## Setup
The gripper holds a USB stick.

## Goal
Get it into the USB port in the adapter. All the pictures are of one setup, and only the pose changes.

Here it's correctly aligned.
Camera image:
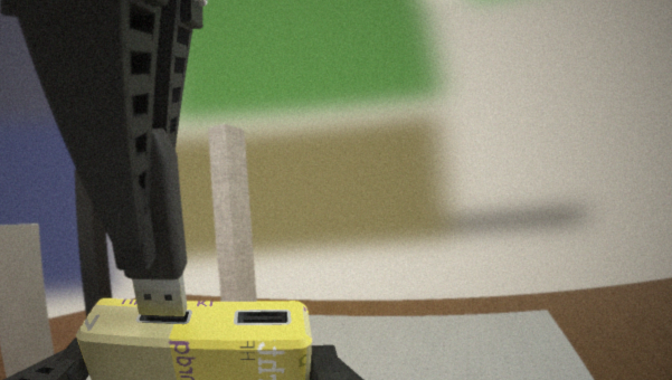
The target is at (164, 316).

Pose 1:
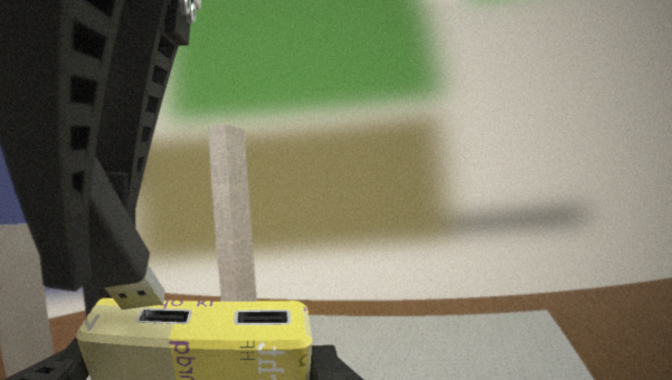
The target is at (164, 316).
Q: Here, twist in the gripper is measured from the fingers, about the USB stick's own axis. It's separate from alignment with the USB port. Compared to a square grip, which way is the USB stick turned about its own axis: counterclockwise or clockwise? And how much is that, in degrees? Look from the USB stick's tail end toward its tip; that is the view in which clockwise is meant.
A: 4 degrees clockwise

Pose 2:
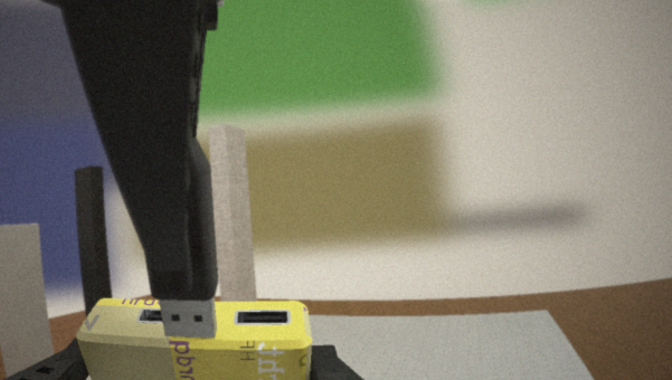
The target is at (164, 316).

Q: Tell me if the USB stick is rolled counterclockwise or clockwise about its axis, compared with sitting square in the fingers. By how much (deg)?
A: 8 degrees clockwise

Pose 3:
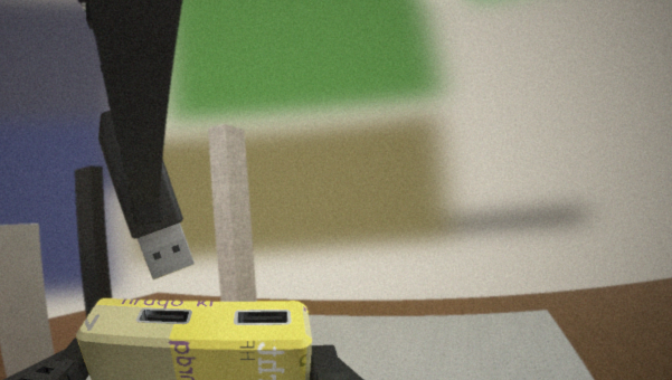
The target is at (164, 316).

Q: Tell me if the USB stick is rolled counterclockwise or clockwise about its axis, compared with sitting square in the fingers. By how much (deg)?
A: 2 degrees counterclockwise

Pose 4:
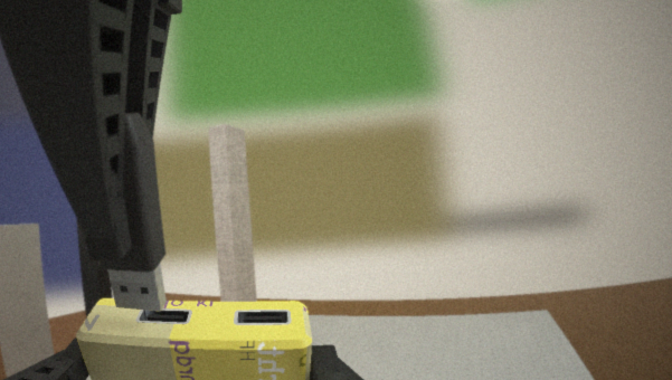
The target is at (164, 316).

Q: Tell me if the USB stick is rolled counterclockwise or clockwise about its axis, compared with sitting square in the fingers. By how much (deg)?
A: 6 degrees clockwise

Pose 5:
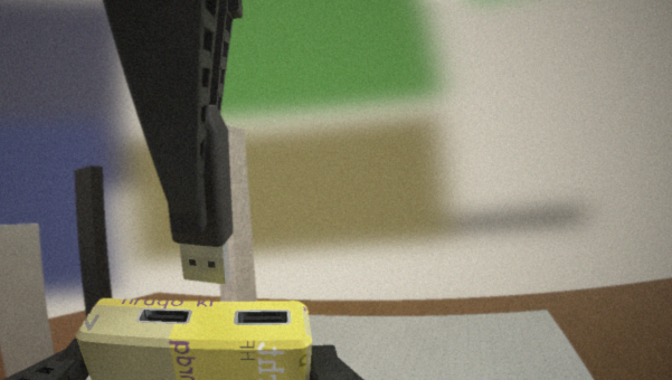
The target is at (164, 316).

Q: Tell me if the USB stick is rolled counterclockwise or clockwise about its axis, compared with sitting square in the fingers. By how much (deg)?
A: 13 degrees clockwise

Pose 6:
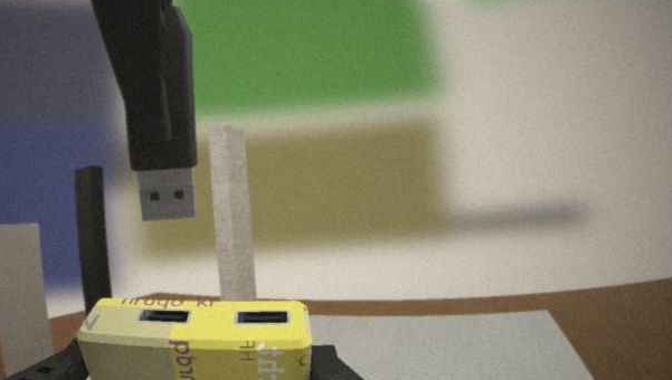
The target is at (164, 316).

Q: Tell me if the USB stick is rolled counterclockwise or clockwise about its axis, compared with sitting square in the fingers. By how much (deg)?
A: 0 degrees

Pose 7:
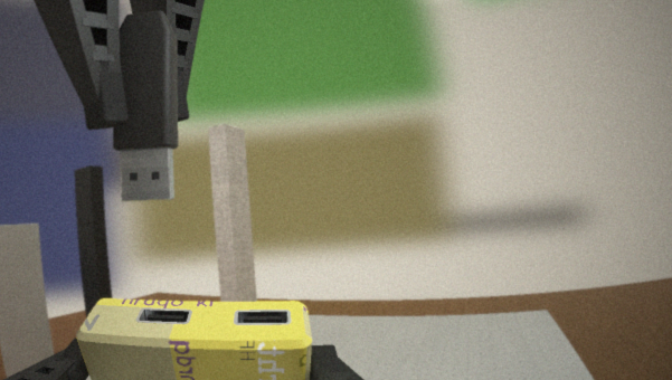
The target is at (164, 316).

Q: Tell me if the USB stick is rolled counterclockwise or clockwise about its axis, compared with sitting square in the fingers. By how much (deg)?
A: 31 degrees counterclockwise
